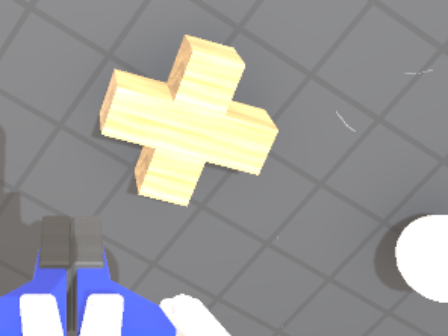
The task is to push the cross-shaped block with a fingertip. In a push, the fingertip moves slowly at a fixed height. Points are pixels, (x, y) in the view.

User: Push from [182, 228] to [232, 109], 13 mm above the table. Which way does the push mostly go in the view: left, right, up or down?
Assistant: up

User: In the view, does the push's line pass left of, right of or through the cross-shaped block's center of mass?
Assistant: Right of it

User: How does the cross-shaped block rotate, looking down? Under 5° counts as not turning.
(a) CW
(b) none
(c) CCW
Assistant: c
